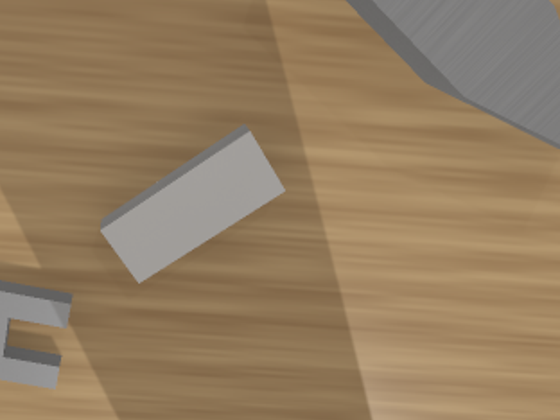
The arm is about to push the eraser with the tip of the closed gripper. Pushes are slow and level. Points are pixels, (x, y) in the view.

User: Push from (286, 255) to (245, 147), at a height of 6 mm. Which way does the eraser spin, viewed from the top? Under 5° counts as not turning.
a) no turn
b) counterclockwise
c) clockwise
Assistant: b
